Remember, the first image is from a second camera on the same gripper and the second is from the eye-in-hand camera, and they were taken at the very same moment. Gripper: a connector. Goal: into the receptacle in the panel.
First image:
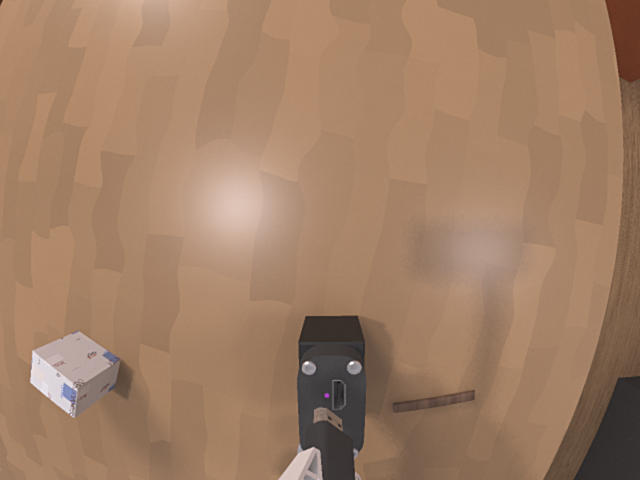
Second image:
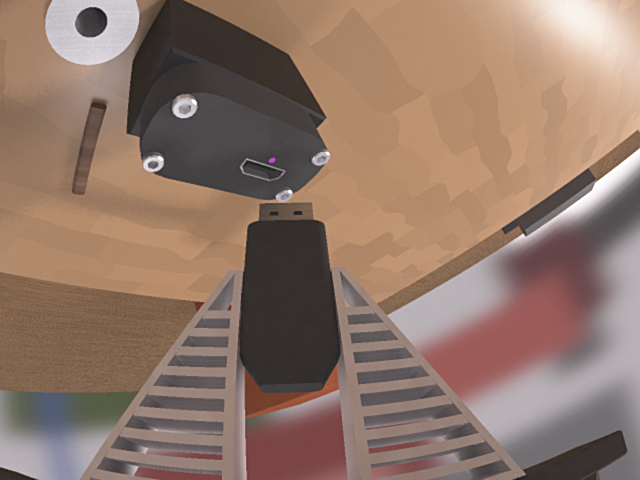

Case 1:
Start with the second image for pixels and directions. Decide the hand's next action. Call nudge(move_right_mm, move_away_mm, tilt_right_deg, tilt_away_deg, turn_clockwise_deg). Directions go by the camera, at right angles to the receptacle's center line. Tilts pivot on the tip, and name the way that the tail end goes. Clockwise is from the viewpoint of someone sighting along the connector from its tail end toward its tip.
nudge(-2.9, 2.5, 13, 15, 38)
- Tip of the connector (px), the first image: [329, 415]
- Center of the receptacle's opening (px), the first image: [339, 395]
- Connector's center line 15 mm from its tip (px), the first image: [330, 446]
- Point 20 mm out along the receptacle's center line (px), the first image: [339, 418]
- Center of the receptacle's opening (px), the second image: [261, 171]
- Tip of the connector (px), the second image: [285, 208]
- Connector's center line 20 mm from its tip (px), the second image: [287, 267]
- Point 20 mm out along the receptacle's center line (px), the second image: [279, 223]
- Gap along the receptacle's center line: 18 mm
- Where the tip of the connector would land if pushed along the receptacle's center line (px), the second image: [268, 162]
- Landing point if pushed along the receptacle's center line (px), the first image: [330, 395]
